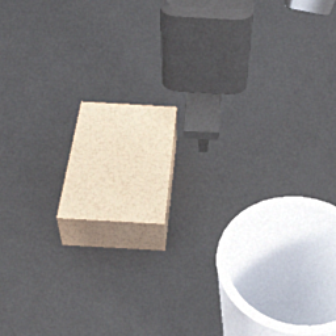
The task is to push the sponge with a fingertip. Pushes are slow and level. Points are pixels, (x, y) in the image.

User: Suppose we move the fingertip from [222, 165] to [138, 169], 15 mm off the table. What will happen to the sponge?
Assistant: It slides along with almost no turn.
